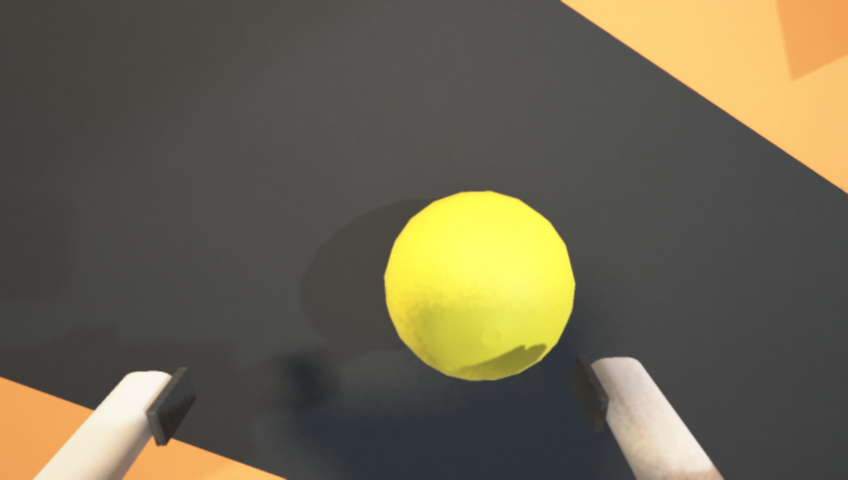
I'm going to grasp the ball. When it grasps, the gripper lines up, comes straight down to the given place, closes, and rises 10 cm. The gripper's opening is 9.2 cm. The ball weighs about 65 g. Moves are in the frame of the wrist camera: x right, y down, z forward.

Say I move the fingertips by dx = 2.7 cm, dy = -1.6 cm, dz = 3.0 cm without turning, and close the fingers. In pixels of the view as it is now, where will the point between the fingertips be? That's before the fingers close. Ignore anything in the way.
[481, 293]

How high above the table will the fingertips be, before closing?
3.6 cm

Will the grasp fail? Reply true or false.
false

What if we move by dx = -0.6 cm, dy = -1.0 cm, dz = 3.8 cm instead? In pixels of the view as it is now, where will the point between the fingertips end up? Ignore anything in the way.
[374, 309]

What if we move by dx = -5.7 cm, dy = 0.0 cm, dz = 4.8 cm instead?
[233, 334]
